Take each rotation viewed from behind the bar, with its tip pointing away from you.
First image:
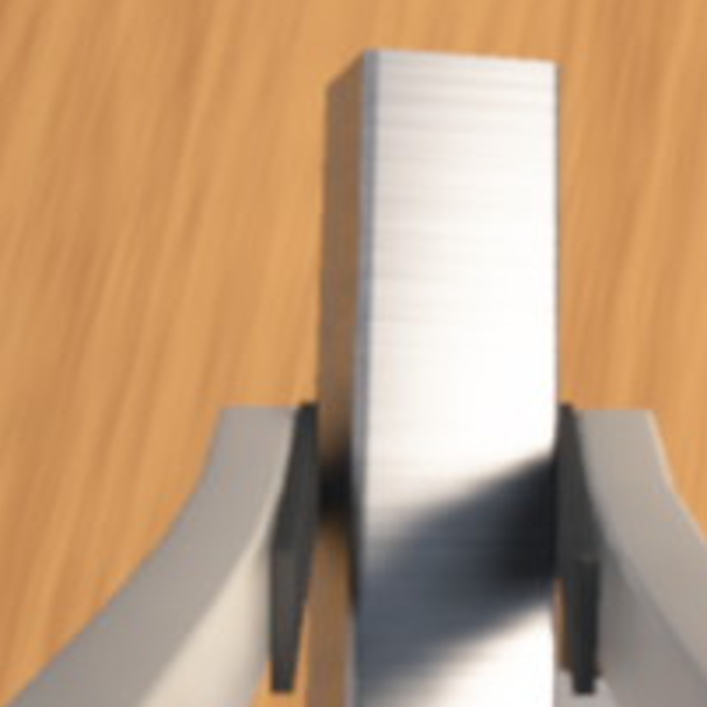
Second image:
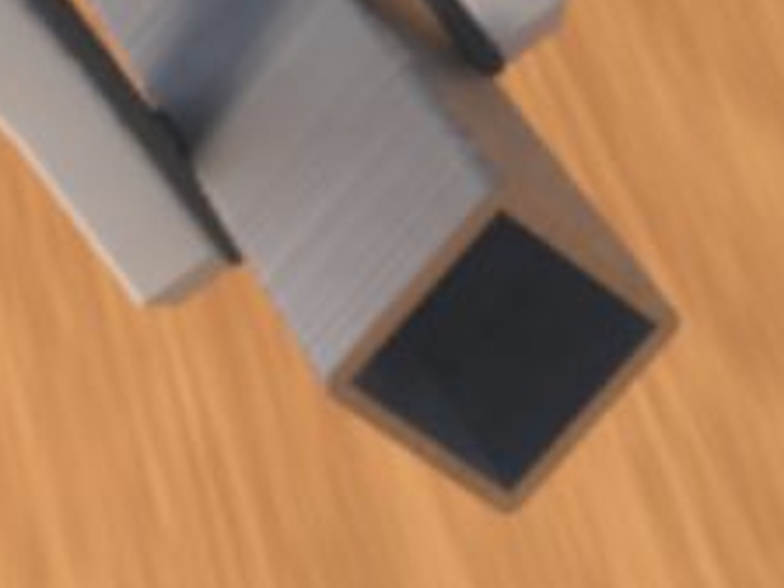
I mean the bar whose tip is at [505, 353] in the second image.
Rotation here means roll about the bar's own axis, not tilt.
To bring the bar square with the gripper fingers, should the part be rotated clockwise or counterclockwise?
Counterclockwise
